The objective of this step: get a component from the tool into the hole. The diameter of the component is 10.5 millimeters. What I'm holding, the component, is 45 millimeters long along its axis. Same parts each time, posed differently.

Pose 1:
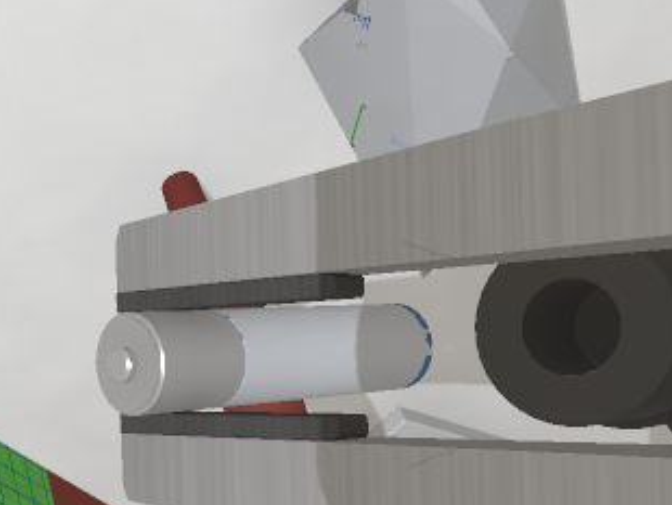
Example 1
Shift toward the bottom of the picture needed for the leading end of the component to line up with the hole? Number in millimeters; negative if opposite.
-2.3
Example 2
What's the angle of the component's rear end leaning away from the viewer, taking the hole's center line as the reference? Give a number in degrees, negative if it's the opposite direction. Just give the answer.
9
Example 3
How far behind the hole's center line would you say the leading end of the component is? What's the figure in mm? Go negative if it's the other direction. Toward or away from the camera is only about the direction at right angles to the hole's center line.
12.0
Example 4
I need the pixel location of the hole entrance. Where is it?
x=570, y=326

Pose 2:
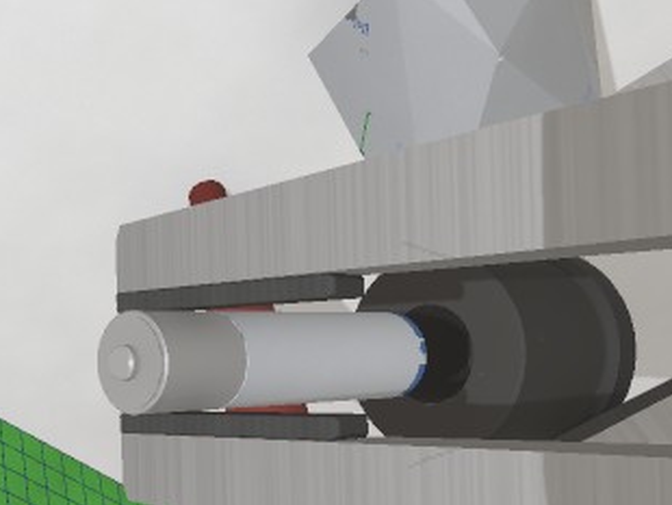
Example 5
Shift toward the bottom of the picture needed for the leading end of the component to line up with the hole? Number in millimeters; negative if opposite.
0.0
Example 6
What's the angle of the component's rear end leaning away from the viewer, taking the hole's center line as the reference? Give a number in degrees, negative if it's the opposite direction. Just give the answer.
0
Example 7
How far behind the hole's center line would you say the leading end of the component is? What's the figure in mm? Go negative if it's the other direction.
0.0
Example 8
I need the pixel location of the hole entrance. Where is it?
x=429, y=353

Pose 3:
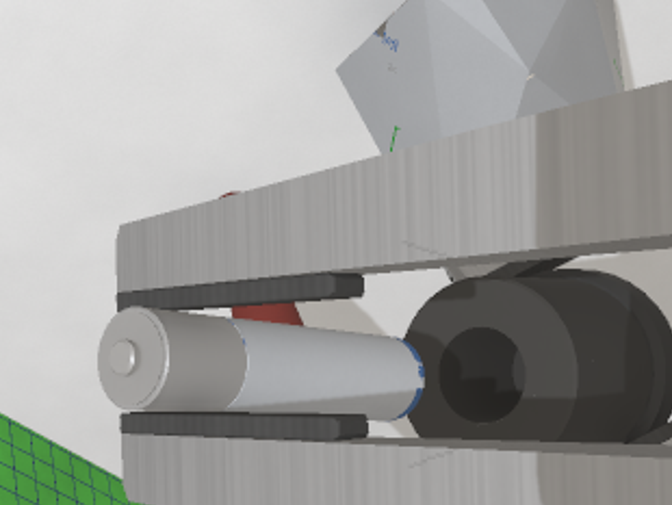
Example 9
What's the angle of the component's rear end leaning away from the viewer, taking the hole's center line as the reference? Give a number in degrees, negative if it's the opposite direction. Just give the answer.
-1
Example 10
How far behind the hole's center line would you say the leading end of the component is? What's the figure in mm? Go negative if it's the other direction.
2.1
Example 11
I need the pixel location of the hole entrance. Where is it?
x=480, y=375

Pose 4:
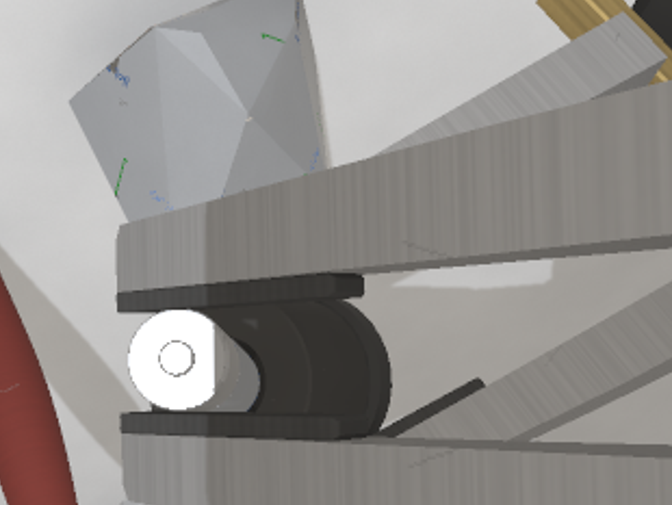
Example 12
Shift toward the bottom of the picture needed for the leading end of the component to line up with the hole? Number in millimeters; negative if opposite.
-0.1
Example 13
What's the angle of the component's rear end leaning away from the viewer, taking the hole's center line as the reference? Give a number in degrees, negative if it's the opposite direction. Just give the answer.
-23
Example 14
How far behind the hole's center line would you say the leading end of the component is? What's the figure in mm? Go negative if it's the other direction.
-2.0
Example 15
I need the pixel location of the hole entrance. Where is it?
x=225, y=381

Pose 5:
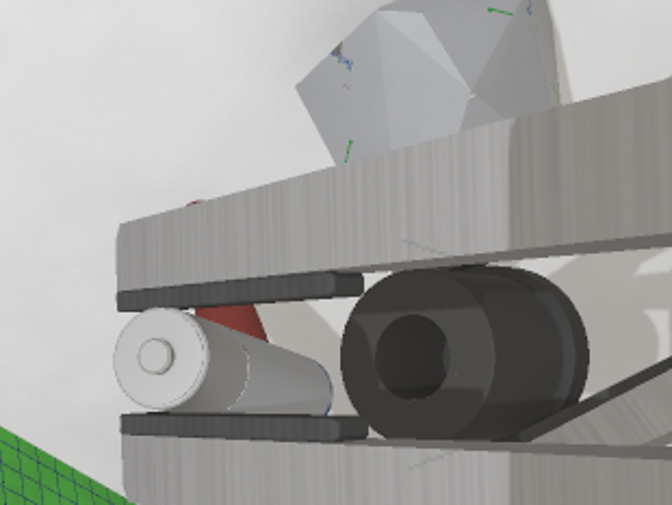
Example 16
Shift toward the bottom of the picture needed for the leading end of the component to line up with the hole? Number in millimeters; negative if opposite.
-4.9
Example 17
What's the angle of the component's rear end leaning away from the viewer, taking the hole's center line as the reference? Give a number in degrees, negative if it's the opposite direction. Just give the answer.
-20
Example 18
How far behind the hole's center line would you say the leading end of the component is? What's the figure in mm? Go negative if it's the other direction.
-0.1
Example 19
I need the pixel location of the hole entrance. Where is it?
x=411, y=357

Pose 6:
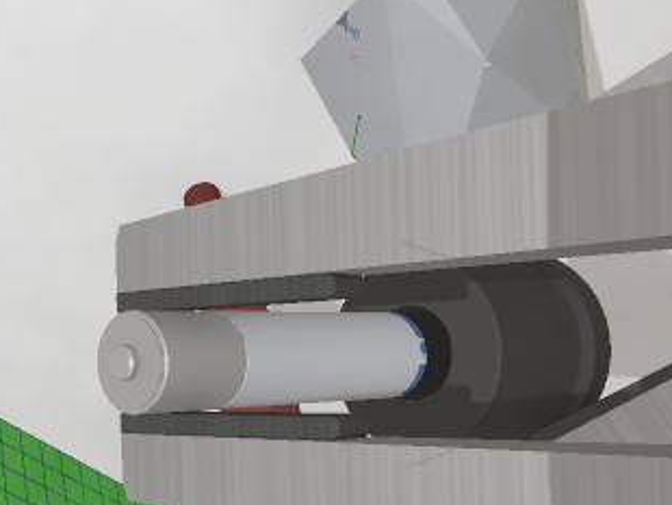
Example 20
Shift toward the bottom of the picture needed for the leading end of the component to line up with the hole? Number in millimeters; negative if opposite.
-0.2
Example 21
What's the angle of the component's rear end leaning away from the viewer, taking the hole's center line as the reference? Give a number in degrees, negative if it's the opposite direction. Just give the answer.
0
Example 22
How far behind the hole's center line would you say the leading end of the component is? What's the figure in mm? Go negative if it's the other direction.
-4.6
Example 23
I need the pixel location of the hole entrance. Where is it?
x=410, y=353

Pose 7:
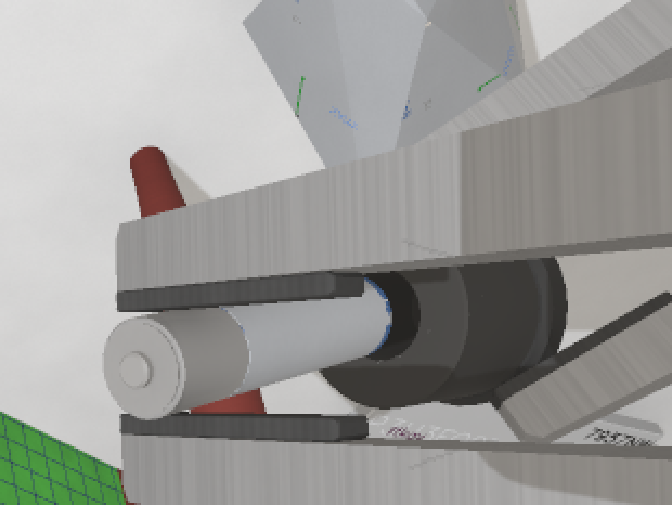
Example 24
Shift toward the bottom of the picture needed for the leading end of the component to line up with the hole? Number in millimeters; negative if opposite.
0.1
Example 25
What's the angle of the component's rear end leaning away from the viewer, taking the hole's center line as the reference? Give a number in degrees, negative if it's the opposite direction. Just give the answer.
-5
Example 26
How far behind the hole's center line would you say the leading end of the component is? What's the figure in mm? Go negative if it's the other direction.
-4.2
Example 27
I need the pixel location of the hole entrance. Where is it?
x=378, y=314

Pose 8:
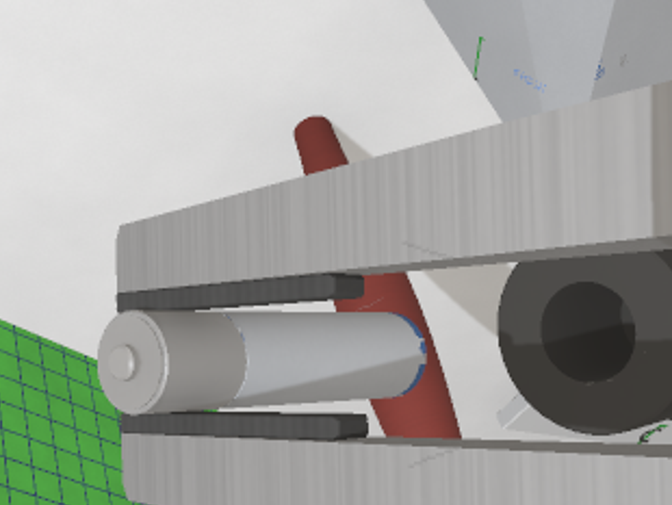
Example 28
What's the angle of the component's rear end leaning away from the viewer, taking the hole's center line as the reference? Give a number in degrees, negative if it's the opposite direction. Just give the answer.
-5
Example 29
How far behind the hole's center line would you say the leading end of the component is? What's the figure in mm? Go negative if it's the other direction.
13.2
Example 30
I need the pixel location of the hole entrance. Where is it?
x=586, y=332
